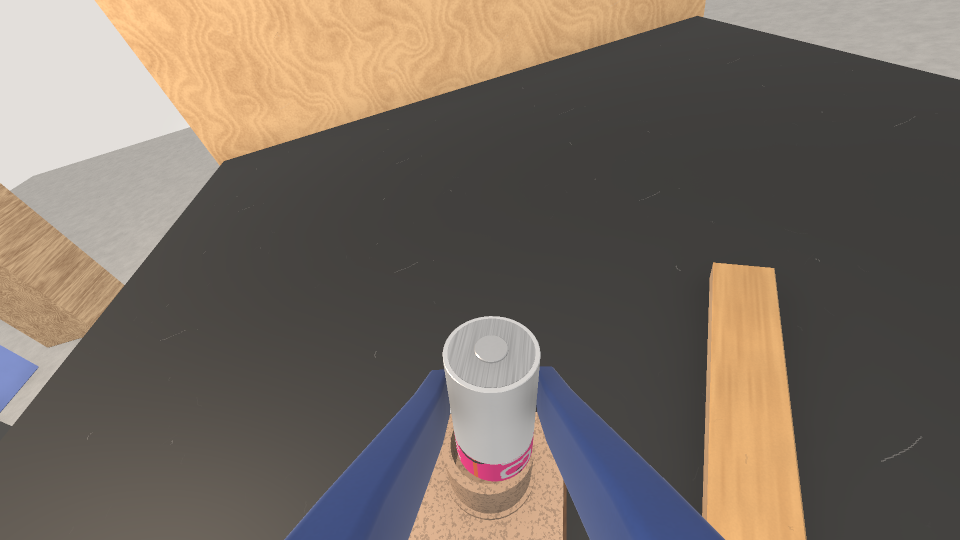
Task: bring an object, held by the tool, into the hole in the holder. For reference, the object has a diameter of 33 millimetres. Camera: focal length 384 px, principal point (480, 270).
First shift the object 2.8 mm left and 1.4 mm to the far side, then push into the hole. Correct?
No. Tilt the object's back end 6 degrees to the near side, pivoting on its tip. Then make that move, and guide it straight in.
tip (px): (494, 442)
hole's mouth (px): (488, 442)
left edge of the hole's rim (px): (450, 444)
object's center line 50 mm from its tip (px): (491, 370)
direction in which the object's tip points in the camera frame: [0.04, 0.79, 0.62]
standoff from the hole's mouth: 3.6 mm
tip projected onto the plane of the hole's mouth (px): (494, 445)
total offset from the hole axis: 3.1 mm
